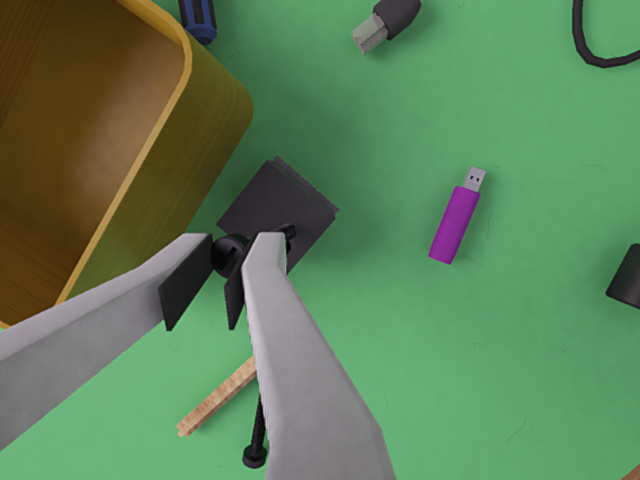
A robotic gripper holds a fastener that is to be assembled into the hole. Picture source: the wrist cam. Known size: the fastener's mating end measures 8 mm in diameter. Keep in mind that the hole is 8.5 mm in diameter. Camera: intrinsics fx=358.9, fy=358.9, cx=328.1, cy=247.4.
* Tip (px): (289, 231)
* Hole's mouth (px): (282, 246)
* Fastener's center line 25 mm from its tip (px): (265, 241)
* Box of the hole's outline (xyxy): [273, 238, 291, 255]
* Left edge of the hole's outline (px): (273, 246)
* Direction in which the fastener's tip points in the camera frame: [0.29, -0.22, 0.93]
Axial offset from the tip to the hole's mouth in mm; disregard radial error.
Unclear when looking along the axis: probably 0 to 10 mm. A side view would help.
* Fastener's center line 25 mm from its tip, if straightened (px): (283, 241)
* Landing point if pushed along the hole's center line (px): (290, 230)
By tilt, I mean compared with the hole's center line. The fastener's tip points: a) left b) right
b
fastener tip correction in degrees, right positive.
-18
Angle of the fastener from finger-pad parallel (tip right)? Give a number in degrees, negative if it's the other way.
+18
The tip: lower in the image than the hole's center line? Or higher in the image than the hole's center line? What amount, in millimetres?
8.0 mm higher
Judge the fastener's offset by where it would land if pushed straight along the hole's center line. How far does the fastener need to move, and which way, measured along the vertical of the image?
8.0 mm toward the bottom
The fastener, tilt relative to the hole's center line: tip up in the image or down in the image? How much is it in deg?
1° up
